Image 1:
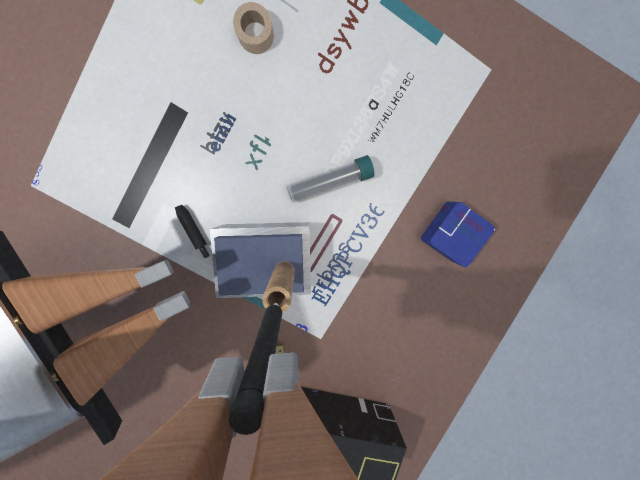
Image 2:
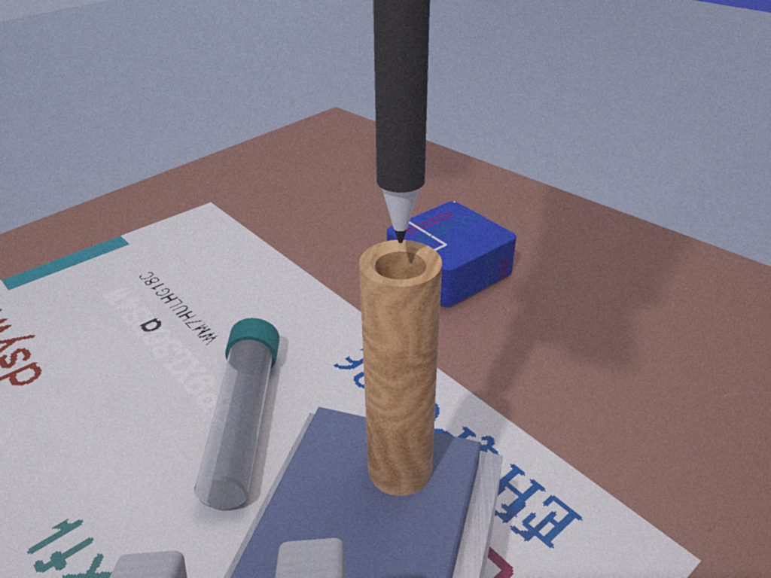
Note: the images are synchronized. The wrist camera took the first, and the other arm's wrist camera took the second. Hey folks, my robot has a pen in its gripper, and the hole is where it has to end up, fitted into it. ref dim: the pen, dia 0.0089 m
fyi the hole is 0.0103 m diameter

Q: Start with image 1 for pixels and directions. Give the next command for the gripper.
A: It's lined up and straight, so slide it straight in.
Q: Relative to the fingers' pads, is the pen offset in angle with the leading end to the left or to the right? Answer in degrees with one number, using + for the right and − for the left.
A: 0
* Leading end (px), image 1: [276, 303]
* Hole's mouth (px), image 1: [276, 300]
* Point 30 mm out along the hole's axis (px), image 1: [270, 323]
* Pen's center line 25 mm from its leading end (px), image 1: [271, 322]
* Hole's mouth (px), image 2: [400, 262]
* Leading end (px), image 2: [400, 242]
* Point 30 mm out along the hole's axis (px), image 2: [400, 118]
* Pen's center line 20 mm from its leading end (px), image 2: [400, 147]
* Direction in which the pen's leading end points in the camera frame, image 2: [0.01, 0.80, 0.60]
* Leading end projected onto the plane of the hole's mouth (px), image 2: [400, 261]
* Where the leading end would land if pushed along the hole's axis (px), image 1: [277, 300]
